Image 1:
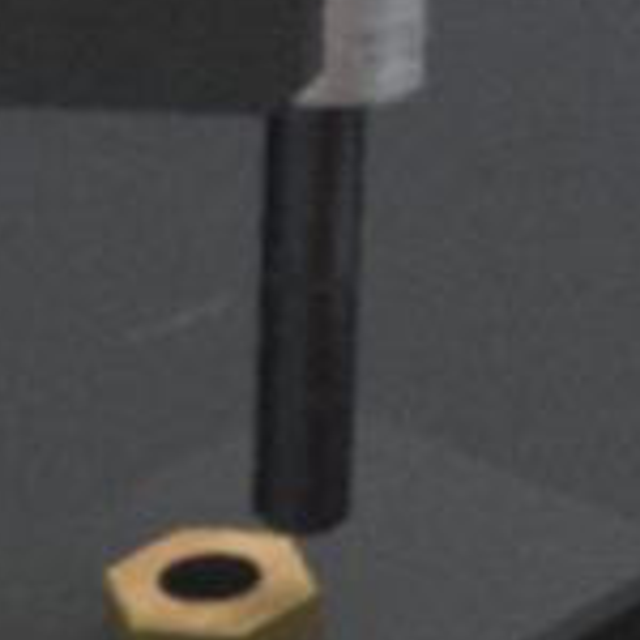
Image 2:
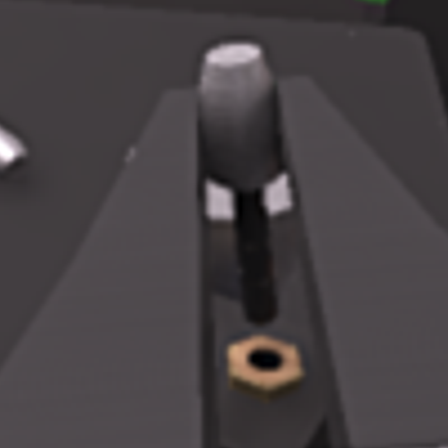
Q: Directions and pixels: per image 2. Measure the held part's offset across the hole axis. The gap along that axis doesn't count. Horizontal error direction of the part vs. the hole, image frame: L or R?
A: L

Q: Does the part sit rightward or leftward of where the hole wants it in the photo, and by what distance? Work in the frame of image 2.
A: Leftward, 1.4 mm

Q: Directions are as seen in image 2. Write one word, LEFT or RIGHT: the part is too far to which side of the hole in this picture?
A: LEFT

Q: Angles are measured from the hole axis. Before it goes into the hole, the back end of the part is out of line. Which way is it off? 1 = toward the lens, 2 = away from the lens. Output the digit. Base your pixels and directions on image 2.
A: 2

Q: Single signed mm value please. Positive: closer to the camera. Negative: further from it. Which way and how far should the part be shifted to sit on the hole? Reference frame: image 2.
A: 6.2

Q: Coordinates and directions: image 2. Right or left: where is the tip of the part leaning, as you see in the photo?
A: right

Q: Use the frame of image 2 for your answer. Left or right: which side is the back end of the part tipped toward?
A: Left
